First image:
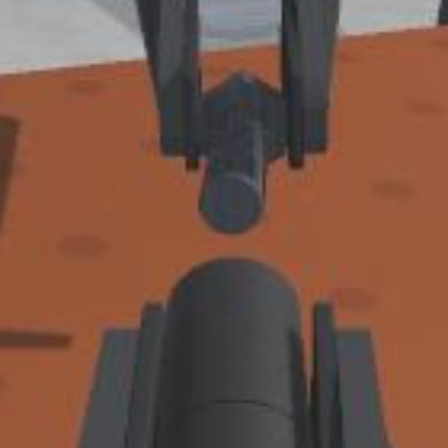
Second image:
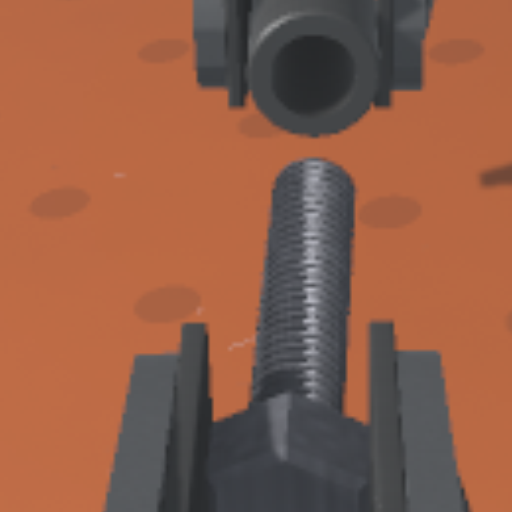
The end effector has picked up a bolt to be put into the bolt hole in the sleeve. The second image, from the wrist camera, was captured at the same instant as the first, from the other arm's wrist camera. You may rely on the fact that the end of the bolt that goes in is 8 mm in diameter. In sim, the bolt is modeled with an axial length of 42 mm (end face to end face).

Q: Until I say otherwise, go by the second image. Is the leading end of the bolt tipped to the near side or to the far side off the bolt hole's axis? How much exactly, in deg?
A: near side, 10 degrees
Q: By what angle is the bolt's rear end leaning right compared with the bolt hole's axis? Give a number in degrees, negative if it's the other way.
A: -3
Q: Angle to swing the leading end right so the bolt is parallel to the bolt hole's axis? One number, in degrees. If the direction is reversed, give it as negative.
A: -3
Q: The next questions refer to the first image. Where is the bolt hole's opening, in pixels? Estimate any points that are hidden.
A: (233, 314)
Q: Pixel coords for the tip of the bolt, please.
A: (230, 205)
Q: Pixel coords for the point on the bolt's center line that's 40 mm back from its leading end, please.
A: (243, 120)
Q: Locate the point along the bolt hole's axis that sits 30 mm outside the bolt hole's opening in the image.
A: (230, 184)
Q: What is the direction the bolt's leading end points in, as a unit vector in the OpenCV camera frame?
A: [-0.02, 0.44, -0.90]
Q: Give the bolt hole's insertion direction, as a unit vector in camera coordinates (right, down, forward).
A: [0.03, 0.59, -0.81]
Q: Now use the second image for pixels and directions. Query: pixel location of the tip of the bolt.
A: (314, 190)
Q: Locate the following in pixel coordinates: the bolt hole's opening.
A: (313, 76)
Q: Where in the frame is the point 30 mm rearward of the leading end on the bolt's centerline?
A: (296, 413)
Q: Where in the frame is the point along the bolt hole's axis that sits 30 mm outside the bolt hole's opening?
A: (314, 211)
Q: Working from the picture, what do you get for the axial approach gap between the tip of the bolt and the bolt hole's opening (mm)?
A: 25.2 mm
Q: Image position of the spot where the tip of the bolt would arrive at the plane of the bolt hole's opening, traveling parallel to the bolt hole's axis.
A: (313, 79)
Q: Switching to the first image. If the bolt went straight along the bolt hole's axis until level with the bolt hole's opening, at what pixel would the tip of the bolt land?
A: (233, 316)
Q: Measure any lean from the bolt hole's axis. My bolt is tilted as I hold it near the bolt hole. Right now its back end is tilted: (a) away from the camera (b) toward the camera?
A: a
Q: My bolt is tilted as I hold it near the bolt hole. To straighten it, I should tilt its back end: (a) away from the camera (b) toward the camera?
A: b
